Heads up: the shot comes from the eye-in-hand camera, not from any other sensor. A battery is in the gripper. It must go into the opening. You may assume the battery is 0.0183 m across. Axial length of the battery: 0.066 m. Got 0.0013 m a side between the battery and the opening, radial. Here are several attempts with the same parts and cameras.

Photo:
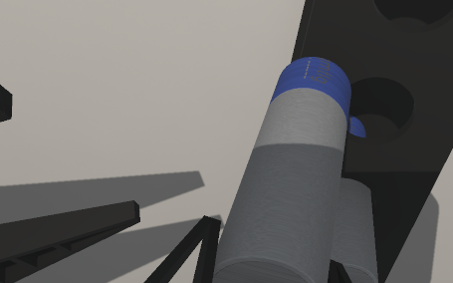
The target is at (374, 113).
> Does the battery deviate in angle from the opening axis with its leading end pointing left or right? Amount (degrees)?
5.2 deg right
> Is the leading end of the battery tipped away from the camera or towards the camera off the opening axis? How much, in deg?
3.2 deg away
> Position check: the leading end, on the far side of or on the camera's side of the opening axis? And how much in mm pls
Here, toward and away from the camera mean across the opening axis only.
8.1 mm to the camera's side
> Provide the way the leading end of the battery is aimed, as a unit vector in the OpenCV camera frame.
[0.12, -0.59, 0.80]

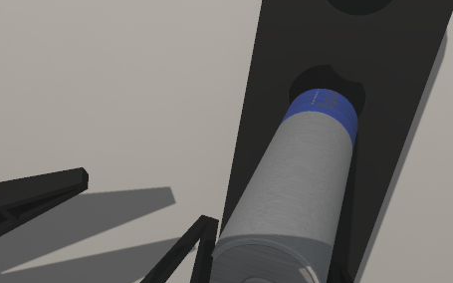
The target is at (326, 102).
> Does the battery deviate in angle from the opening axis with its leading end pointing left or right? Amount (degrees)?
6.8 deg right
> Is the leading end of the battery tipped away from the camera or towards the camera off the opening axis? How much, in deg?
3.1 deg away
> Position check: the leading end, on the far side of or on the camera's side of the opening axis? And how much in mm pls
2.2 mm to the far side
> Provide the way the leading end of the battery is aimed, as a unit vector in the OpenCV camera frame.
[0.16, -0.45, 0.88]

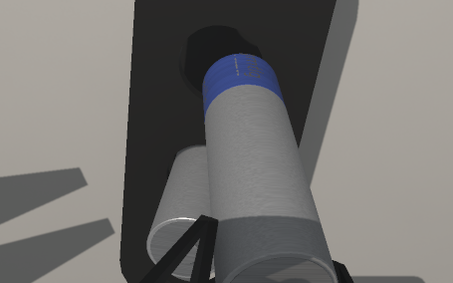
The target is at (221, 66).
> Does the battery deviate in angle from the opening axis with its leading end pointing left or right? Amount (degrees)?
10.2 deg left
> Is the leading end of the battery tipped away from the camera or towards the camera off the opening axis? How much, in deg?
1.7 deg towards
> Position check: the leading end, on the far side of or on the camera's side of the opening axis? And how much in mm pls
2.3 mm to the far side
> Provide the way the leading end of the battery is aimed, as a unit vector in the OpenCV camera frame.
[-0.19, -0.59, 0.79]

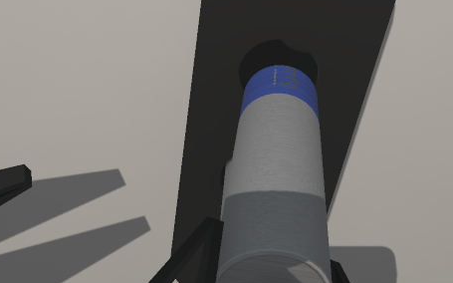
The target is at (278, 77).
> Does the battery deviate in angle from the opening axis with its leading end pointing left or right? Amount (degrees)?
2.7 deg right
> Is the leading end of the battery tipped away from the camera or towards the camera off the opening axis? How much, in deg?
1.5 deg away
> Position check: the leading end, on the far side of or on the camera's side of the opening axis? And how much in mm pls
2.4 mm to the far side
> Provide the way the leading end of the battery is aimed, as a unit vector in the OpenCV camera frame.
[-0.02, -0.55, 0.84]

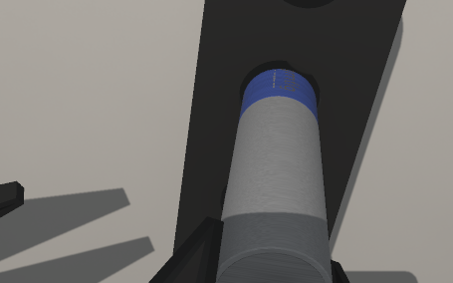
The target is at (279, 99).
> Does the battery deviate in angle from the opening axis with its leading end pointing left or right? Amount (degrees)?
0.0 deg
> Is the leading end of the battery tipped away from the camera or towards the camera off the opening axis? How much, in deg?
0.0 deg
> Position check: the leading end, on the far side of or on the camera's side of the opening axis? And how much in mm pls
0.0 mm
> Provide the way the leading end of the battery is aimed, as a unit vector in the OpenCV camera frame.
[-0.03, -0.53, 0.85]

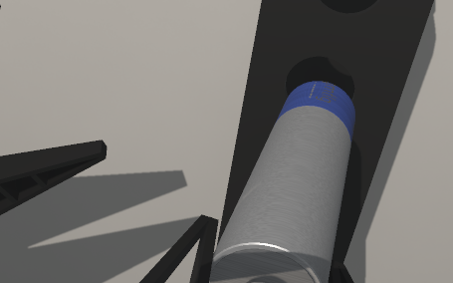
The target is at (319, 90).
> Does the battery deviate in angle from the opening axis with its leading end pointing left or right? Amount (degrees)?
3.2 deg right
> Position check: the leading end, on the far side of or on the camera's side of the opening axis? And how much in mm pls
3.7 mm to the camera's side
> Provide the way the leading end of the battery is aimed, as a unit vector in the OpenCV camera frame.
[0.14, -0.48, 0.86]

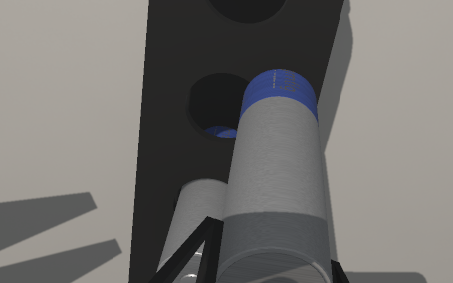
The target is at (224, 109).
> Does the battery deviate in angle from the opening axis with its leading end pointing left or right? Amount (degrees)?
0.0 deg
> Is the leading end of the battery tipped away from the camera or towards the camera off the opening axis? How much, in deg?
0.0 deg
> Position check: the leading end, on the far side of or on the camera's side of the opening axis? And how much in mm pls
7.6 mm to the camera's side
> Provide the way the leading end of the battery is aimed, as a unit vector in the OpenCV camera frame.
[-0.03, -0.53, 0.85]

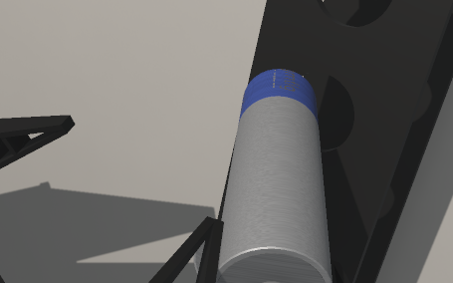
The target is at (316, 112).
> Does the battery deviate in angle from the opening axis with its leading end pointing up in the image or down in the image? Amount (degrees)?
25.1 deg up
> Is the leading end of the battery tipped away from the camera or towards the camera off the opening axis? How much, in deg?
20.1 deg away
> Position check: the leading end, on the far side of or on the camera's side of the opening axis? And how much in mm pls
5.4 mm to the far side
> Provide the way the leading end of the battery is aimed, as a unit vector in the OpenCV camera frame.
[-0.03, -0.53, 0.85]
